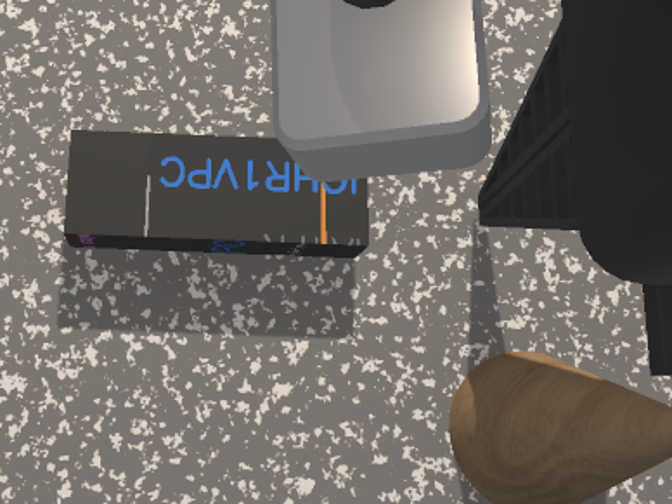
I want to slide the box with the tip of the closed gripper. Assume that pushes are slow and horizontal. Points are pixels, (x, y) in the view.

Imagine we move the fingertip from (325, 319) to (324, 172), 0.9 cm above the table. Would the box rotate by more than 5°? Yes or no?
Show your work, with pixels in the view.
In the view, it goes mostly up.
The center of mass is at (215, 195).
The push's line passes right of the center of mass.
Pushing up, right of the center of mass, turns it counterclockwise.
Answer: Yes
